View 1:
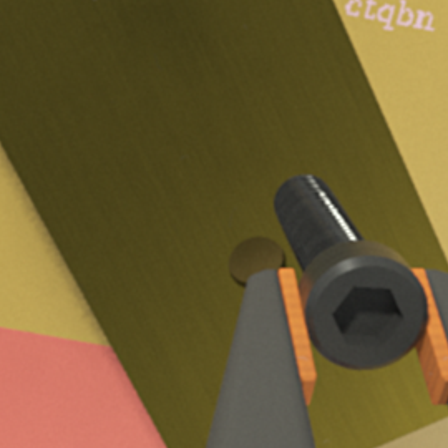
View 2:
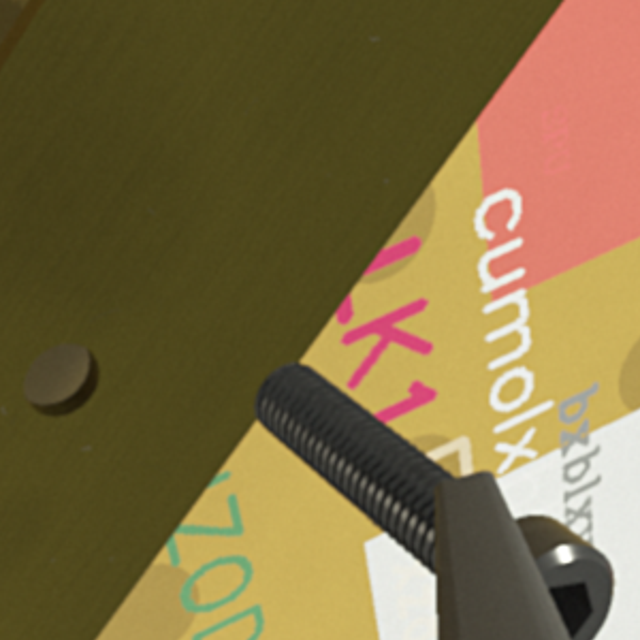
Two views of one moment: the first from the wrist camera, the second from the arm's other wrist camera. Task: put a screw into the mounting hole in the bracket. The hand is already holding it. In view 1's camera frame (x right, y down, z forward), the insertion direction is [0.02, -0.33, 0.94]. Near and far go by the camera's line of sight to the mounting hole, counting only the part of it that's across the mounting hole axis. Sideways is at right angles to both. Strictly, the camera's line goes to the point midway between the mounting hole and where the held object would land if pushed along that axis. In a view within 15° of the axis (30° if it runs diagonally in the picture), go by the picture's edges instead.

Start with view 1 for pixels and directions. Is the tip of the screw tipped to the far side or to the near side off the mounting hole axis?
Far side

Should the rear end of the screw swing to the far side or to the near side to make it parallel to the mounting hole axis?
Far side

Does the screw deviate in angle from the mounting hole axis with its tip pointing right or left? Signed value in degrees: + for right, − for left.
0.9

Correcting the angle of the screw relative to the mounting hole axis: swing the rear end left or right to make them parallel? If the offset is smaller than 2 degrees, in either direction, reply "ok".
ok

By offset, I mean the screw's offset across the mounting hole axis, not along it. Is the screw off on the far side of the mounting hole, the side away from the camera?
No
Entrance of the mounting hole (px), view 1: (257, 263)
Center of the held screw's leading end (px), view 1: (302, 202)
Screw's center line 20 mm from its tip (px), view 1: (328, 247)
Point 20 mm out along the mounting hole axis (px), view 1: (279, 314)
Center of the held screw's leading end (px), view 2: (286, 397)
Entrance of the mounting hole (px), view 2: (62, 380)
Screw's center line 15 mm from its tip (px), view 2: (368, 463)
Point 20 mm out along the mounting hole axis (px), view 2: (137, 471)
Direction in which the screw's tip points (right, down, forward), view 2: [-0.40, -0.46, 0.79]
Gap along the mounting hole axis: 21.0 mm
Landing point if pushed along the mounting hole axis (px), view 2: (195, 310)
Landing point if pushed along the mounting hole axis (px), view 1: (275, 159)
